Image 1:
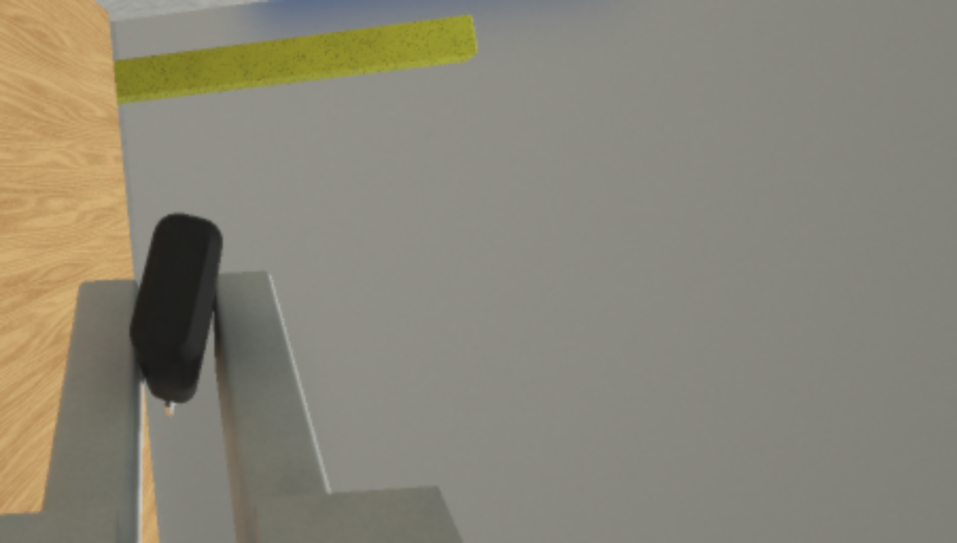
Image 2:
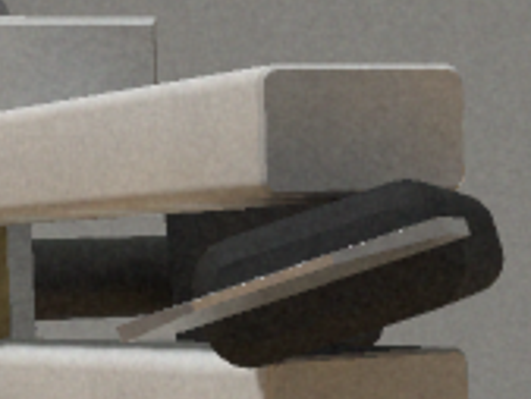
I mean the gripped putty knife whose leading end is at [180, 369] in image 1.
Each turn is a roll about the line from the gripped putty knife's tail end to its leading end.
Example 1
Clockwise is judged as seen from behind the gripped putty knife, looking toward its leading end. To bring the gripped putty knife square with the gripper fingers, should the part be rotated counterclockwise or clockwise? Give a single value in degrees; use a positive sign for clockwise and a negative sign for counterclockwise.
-16
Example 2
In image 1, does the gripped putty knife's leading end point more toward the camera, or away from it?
Away
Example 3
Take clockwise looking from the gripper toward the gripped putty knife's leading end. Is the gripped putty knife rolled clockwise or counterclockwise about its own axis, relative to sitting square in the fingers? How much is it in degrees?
Clockwise, 16 deg
